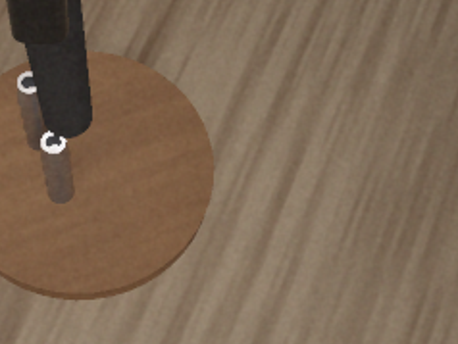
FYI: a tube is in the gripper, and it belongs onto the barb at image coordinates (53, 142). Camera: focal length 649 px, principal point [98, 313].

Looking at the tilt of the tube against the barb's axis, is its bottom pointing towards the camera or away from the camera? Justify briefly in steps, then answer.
If it were straight, the tube would be seen about 32° from end-on
It's seen about 31° from end-on
Its rear end leans 32 - 31 = 1° towards the camera, so its bottom points away from the camera
So: Away
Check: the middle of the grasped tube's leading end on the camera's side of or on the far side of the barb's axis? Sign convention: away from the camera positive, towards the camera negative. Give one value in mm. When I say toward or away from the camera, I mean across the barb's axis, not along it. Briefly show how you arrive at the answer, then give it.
Bottom at [68, 116], barb at [53, 142]
Gap along the axis ≈ 2.8 mm
Pushed straight on, it lands at [68, 122]
Its miss has a component of 17.5 px away from the camera
Scale that way ≈ 3.55 px/mm
Offset = 17.5 / 3.55 = 4.9 mm
So: +4.9
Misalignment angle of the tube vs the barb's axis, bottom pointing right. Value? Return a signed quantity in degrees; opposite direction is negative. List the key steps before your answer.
Bottom at [68, 116]
20 mm back along its center line: [59, 67]
If it were straight, that would be at [62, 64]
The difference has a component of 3.5 px left
At about 4.61 px/mm, that's 3.5 / 4.61 = 0.8 mm
Its rear end leans asin(0.8 / 20) = 2° that way, so its bottom points right
So: +2
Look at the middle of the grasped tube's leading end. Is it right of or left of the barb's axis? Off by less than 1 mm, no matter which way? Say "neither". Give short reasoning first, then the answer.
Bottom at [68, 116], barb at [53, 142]
Gap along the axis ≈ 2.8 mm
Pushed straight on, it lands at [68, 122]
Its miss has a component of 17.5 px right
Scale that way ≈ 4.0 px/mm
Offset = 17.5 / 4.0 = 4.4 mm
So: Right
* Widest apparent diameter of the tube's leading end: 50 px
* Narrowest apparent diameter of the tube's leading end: 44 px
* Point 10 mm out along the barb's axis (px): [50, 119]
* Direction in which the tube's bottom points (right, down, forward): [0.05, 0.23, 0.97]
